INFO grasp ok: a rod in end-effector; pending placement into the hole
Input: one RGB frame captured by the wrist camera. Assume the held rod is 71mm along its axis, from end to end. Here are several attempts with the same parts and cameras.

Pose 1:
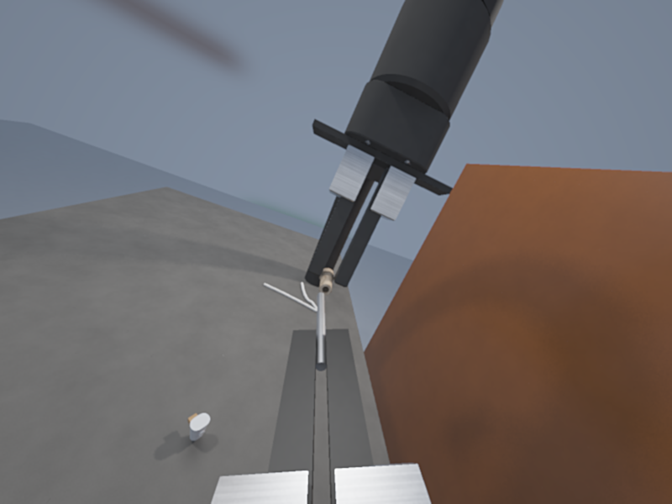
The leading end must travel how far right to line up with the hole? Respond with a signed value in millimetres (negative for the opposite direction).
3.1
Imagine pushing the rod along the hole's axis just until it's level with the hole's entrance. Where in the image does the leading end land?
x=321, y=291
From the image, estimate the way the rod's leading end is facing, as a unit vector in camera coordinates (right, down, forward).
[-0.06, -0.30, 0.95]
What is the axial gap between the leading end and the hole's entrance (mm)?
8.7 mm

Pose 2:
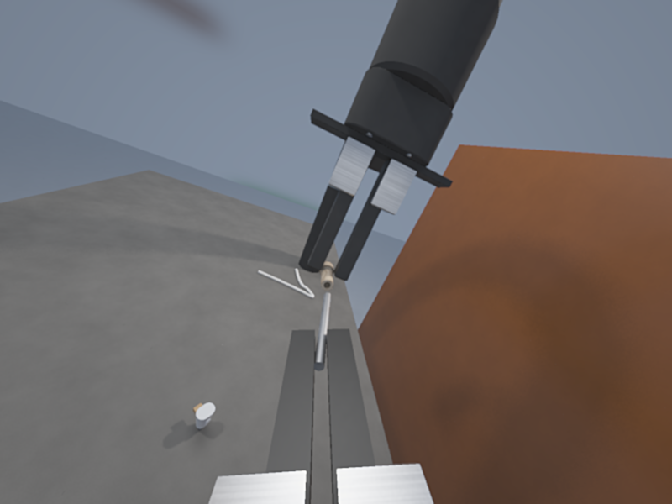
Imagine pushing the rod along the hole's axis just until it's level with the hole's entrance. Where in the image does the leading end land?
x=327, y=289
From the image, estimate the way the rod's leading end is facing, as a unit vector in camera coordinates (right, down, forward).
[0.02, -0.29, 0.96]
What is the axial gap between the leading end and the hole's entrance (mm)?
11.2 mm

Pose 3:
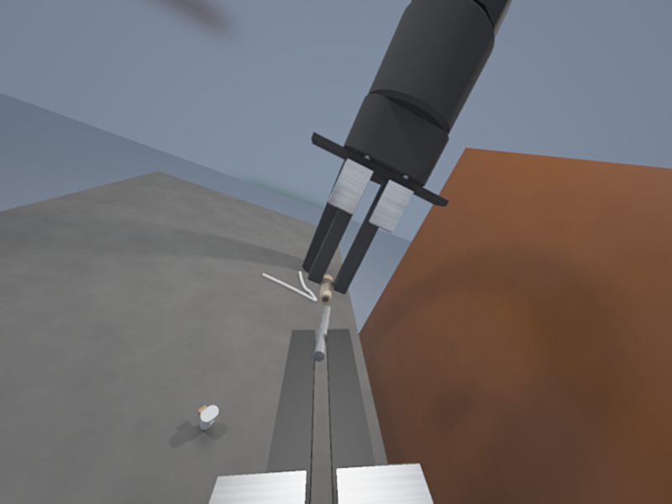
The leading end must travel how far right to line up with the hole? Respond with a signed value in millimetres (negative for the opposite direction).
-1.6
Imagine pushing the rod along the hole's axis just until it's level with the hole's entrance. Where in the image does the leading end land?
x=327, y=298
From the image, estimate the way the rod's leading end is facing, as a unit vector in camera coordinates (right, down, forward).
[0.02, -0.07, 1.00]
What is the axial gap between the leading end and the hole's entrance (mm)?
16.6 mm

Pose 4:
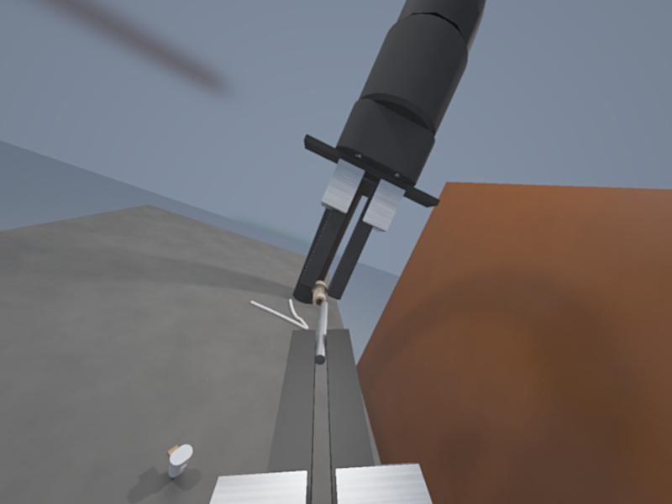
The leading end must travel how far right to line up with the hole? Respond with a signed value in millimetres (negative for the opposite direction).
-3.9
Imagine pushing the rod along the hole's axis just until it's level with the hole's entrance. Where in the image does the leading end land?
x=324, y=303
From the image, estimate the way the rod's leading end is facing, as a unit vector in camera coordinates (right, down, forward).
[-0.02, -0.14, 0.99]
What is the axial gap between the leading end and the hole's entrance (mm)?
2.5 mm

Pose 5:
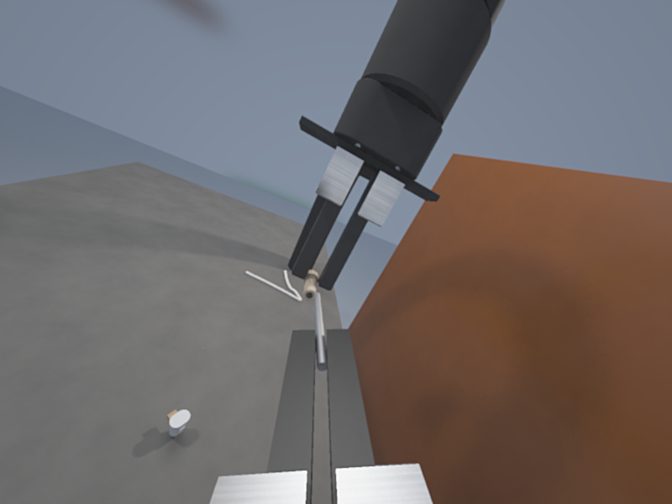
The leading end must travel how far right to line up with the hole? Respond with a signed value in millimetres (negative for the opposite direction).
-5.4
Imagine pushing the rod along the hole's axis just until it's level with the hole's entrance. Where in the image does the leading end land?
x=316, y=291
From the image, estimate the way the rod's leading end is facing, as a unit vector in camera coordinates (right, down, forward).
[-0.12, -0.30, 0.95]
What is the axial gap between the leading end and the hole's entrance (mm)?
6.2 mm

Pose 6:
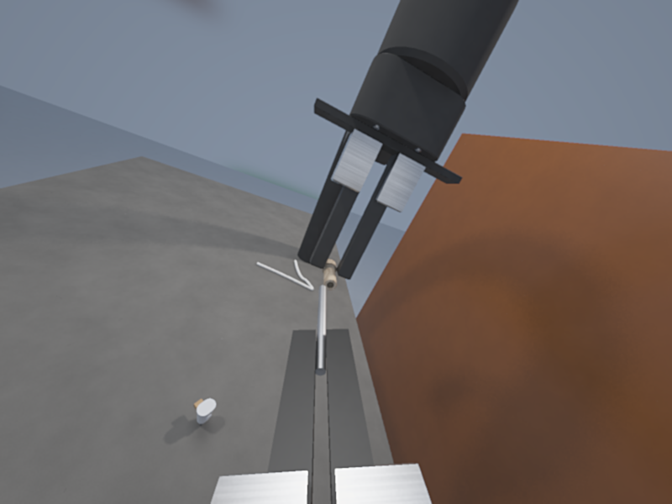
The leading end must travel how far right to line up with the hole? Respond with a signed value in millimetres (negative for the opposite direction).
5.9
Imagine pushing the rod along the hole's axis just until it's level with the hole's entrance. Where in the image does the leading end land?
x=322, y=284
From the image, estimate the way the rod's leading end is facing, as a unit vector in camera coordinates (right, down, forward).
[-0.04, -0.42, 0.91]
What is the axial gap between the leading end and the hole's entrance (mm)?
6.2 mm

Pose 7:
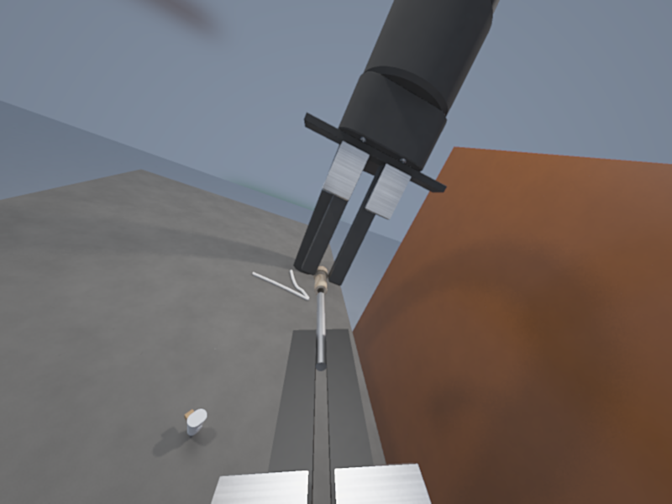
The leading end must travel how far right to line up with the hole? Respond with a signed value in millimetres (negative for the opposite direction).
0.0
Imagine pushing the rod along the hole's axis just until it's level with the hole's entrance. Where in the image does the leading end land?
x=320, y=290
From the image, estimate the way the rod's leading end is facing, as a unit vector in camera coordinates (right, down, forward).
[-0.06, -0.30, 0.95]
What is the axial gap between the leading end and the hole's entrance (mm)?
8.2 mm

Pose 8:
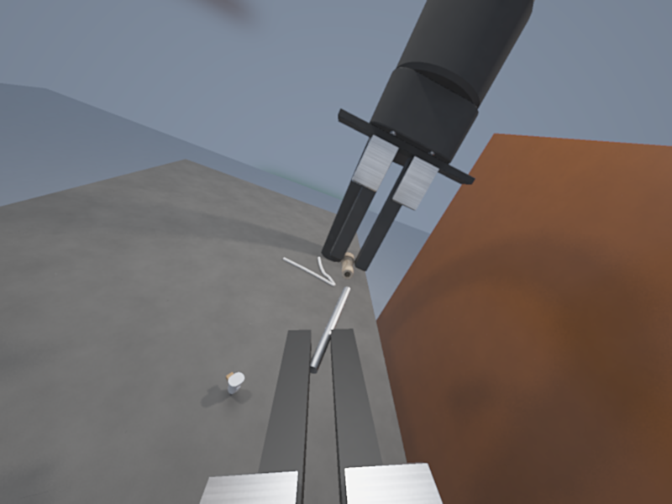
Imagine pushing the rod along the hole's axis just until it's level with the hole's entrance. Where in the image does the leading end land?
x=347, y=272
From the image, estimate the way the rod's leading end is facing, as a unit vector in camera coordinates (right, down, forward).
[0.27, -0.40, 0.87]
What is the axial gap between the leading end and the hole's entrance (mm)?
30.6 mm
